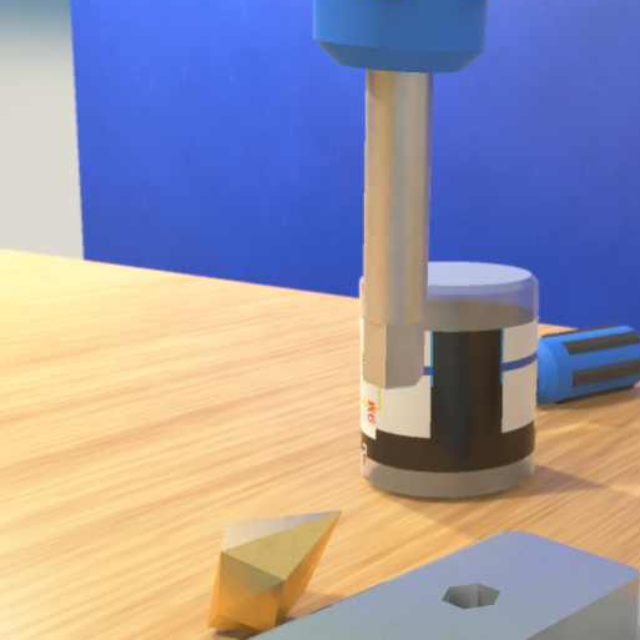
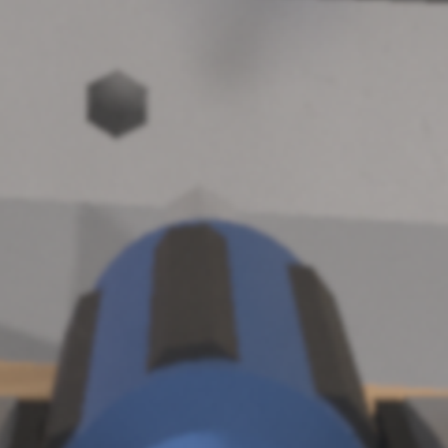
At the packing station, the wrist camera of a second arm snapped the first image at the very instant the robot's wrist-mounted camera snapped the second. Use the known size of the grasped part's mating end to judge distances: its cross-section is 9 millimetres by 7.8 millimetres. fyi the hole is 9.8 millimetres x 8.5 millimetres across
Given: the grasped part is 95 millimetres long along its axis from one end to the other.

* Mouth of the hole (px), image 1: x=471, y=595
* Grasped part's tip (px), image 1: x=393, y=380
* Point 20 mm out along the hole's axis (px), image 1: x=472, y=476
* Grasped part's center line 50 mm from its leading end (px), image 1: x=400, y=29
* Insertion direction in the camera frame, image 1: [-0.03, 0.98, 0.17]
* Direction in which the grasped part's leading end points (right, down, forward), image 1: [-0.07, 0.96, 0.28]
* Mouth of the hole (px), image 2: x=116, y=104
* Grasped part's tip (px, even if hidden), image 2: x=200, y=222
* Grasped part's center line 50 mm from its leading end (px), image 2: x=206, y=351
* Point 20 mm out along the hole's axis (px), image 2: x=100, y=146
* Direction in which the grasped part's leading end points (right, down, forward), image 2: [0.00, 0.00, 1.00]
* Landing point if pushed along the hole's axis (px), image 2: x=216, y=132
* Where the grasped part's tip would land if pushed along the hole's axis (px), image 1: x=394, y=619

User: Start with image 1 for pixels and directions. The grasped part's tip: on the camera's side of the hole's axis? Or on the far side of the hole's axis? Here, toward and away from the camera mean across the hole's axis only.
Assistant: Camera's side

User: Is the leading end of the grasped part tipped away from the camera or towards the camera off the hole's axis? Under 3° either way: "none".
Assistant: Away

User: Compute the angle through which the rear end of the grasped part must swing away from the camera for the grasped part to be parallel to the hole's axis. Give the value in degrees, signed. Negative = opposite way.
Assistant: +6.8

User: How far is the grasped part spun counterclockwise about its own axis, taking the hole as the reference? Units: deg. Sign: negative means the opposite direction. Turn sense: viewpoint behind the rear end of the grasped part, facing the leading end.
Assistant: +2.4

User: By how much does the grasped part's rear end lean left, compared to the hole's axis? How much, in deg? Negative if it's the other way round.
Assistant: -1.5

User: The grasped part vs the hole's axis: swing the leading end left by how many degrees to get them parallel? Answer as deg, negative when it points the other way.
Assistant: -1.5

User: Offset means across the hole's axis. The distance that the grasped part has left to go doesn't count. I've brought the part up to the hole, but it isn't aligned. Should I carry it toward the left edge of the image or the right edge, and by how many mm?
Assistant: The right edge, 11.9 mm

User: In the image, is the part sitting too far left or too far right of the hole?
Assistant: Left

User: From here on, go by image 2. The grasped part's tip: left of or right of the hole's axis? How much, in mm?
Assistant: Right, 14.0 mm
